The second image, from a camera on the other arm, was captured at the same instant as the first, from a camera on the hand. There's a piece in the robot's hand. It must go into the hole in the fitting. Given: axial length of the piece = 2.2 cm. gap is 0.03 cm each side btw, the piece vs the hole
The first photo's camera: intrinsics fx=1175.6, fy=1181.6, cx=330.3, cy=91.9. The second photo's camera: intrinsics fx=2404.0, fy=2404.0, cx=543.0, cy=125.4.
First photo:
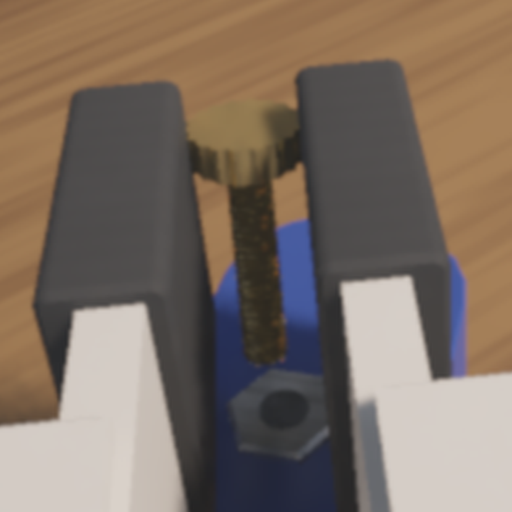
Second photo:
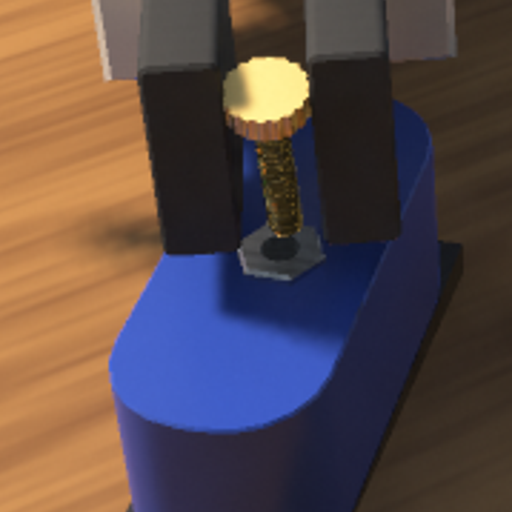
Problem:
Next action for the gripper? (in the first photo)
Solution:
Swing the piece's tail end 9.5° closer to the camera, pivoting on its tip. Shift the piece 0.9 mm right and 2.0 mm closer to the camera. Then slide it straight in.
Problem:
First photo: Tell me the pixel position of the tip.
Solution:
(265, 353)
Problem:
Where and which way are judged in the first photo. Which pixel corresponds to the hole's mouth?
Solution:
(283, 409)
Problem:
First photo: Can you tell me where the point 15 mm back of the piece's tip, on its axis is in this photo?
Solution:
(251, 203)
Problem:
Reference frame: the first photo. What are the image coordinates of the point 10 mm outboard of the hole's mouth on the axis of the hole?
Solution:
(273, 328)
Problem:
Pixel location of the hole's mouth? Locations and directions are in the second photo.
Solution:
(280, 247)
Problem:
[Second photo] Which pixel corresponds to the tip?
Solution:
(286, 223)
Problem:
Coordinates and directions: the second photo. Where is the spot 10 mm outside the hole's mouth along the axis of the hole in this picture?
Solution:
(272, 180)
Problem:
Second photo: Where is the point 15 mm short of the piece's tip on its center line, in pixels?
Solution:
(272, 135)
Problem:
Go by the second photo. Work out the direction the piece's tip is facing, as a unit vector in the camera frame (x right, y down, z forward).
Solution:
[0.02, 0.67, 0.74]
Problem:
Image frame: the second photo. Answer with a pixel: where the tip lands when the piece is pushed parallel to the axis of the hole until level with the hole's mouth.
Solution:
(289, 258)
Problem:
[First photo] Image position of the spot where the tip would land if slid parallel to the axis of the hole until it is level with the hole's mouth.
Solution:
(271, 393)
